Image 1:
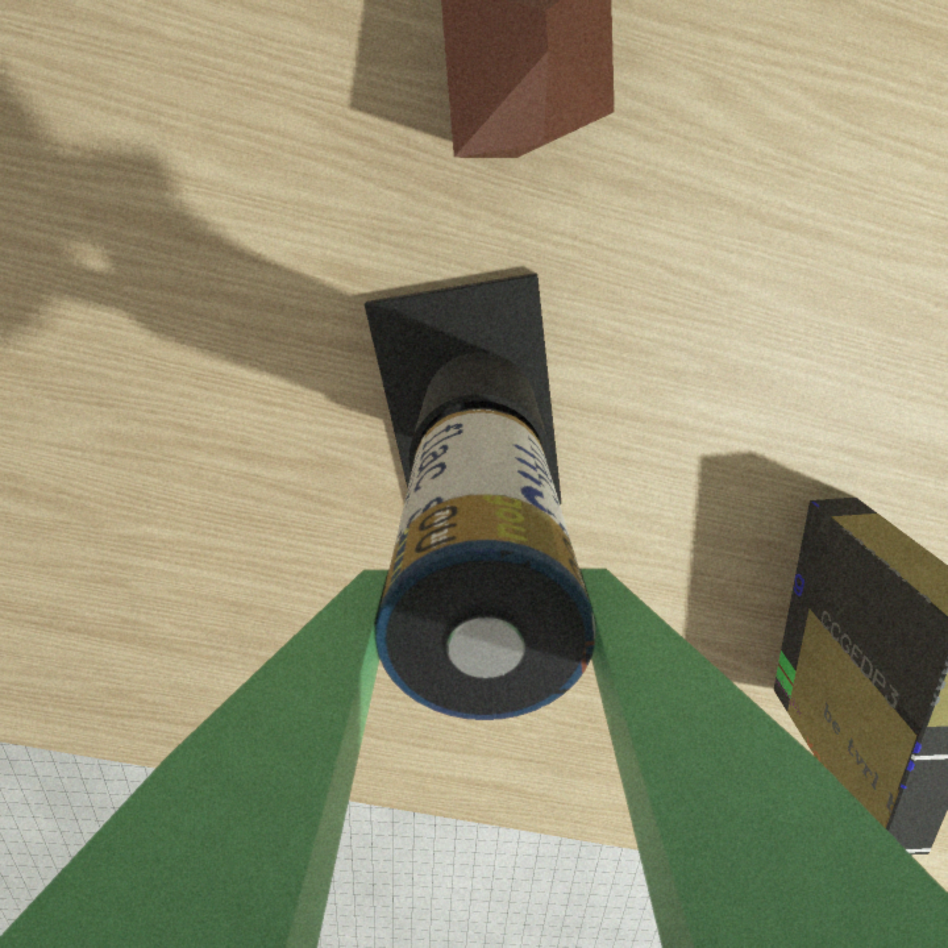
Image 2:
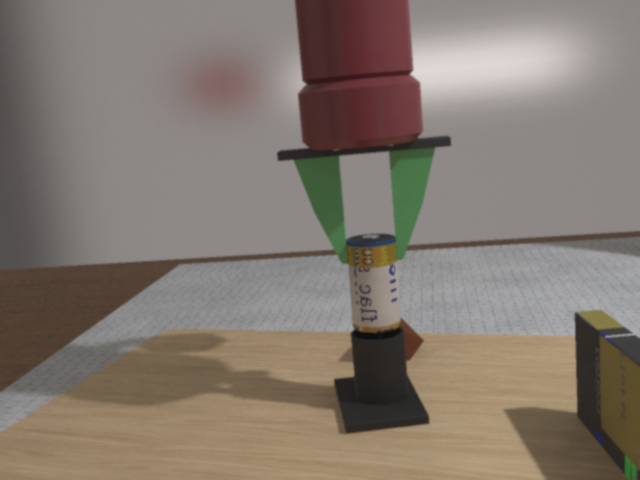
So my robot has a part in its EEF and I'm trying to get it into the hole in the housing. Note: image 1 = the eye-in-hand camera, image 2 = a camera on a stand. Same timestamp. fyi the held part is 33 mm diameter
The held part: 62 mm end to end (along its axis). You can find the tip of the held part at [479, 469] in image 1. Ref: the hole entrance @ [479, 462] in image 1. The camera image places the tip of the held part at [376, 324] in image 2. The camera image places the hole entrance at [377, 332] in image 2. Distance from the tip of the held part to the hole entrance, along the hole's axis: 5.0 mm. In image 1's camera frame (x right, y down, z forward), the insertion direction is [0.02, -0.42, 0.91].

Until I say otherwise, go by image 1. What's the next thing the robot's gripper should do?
It's lined up and straight, so guide it straight in.
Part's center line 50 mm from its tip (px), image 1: [484, 596]
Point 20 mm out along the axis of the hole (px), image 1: [479, 498]
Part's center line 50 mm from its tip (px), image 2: [371, 253]
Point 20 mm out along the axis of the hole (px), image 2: [374, 304]
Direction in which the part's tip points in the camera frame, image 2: [0.08, 0.98, 0.19]
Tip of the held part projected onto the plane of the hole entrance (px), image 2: [377, 331]
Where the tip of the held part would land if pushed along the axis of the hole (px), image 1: [479, 461]
